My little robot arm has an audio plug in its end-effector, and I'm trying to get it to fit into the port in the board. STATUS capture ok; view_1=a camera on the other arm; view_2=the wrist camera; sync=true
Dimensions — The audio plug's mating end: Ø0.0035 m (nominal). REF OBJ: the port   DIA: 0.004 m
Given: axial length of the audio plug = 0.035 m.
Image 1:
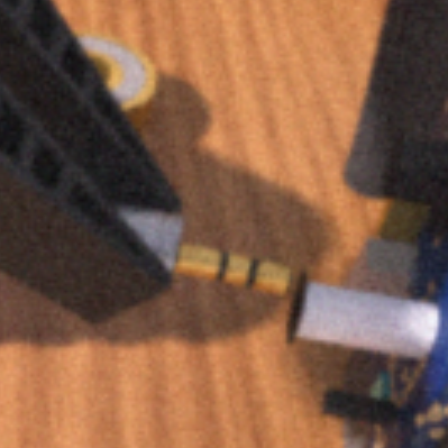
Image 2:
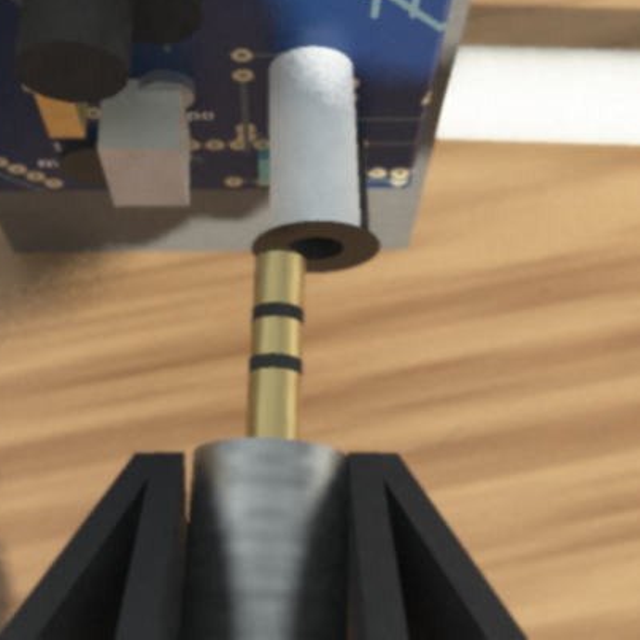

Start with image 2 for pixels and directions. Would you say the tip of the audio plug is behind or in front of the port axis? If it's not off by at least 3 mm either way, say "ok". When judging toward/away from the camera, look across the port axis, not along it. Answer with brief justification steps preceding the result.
Image 2: tip at (280, 254), port at (315, 247)
Image 1: tip at (291, 281), port at (297, 308)
Let g be the gap along the axis, d the offset away from image 2's camera, and s the offset to the right in image 2
s ≈ -2.5 mm
In image 2 it looks 0.4 mm out along the axis: 0.91 g + 0.4 d + 0.01 s = 0.4
In image 1 it looks -3.0 mm across the axis (down is positive): 0.74 d + 0.67 s = -3.0
Solving: g = 1.3 mm, d = -1.8 mm
So: ok
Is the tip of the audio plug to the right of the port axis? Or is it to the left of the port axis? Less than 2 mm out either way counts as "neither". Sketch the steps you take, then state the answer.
Tip at (280, 254), port at (315, 247)
Gap along the axis ≈ 1.2 mm
Pushed straight in, it lands at (280, 238)
Its miss has a component of 34.9 px to the left
Scale that way ≈ 14.2 px/mm
Offset = 34.9 / 14.2 = 2.5 mm
So: Left
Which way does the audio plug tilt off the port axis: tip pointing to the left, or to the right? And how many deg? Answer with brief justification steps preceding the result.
Tip at (280, 254)
20 mm back along its center line: (266, 557)
If it were straight, that would be at (283, 557)
The difference has a component of 16.9 px to the left
At about 16.49 px/mm, that's 16.9 / 16.49 = 1.0 mm
Its tail end leans asin(1.0 / 20) = 3° that way, so its tip points to the right
So: Right, 3 degrees
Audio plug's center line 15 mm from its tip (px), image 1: (165, 254)
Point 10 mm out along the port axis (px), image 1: (212, 292)
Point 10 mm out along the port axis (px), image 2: (319, 385)
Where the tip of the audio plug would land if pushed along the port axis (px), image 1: (301, 283)
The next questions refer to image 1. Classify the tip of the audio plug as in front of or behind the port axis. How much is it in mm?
Behind, 0.6 mm
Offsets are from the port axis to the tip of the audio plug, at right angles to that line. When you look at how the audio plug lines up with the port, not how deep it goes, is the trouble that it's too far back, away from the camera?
Yes
